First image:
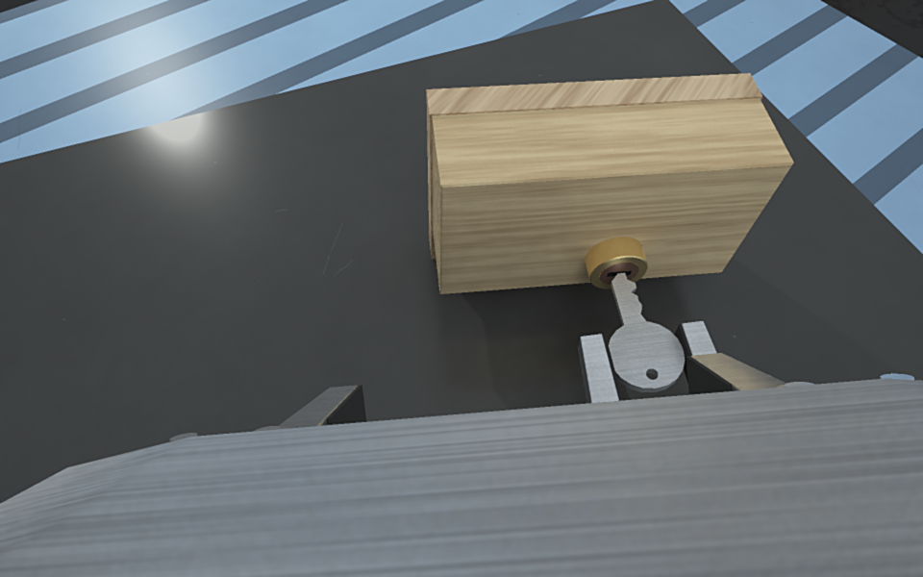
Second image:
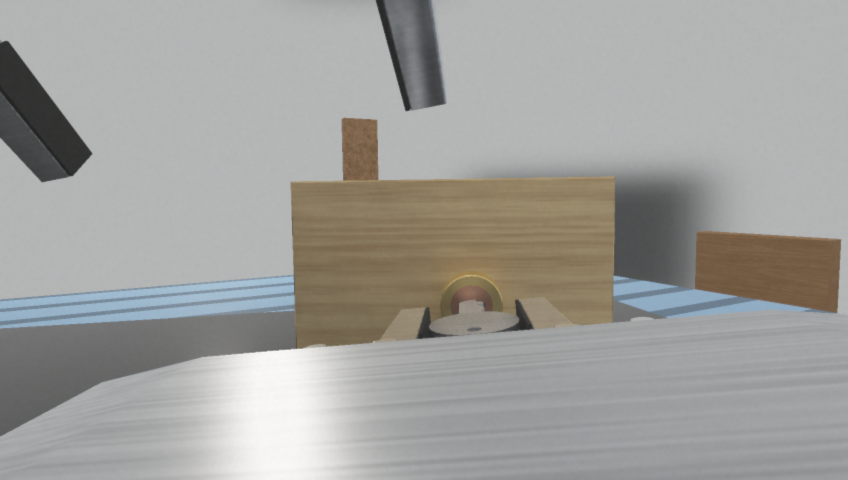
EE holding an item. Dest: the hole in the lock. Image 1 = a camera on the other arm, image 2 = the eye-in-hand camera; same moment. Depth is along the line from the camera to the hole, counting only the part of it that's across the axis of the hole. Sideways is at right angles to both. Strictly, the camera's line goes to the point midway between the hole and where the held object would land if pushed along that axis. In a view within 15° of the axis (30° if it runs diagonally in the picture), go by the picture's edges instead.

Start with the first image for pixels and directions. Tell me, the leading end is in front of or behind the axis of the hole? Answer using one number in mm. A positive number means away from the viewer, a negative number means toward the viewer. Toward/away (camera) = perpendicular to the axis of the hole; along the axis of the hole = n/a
-1.0

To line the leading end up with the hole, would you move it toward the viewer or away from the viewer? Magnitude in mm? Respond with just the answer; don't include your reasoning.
Away, 1.0 mm

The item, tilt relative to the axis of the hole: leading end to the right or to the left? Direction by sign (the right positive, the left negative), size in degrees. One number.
0

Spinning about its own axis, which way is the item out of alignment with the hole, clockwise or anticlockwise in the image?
It's out anticlockwise.

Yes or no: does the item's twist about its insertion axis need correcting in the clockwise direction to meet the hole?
Yes
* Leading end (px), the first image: x=620, y=275
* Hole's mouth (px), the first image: x=619, y=273
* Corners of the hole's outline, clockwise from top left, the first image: x=608, y=272, x=631, y=270, x=629, y=275, x=606, y=276
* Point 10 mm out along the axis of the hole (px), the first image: x=625, y=296
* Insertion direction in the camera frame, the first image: [-0.11, -0.84, 0.54]
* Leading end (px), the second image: x=471, y=303
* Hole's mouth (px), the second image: x=471, y=306
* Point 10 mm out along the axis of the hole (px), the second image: x=472, y=312
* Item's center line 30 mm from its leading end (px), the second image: x=474, y=325
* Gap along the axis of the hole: 1.4 mm
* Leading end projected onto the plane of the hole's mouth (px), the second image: x=471, y=302
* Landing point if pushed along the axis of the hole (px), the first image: x=619, y=271

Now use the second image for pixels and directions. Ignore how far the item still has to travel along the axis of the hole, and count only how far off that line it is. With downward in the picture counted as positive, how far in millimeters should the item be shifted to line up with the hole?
+1.2 mm

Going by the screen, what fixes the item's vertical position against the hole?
Bring it lower
